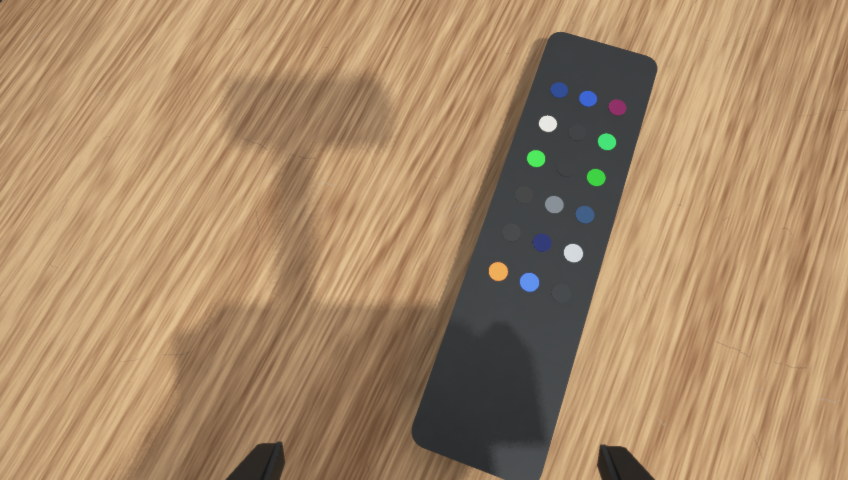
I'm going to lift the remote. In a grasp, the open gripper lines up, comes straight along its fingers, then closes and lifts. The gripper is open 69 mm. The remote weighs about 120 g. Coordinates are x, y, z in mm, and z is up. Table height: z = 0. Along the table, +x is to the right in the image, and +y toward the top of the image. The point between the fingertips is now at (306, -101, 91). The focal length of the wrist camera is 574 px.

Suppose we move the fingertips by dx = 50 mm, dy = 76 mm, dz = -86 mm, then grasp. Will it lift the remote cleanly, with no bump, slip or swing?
No
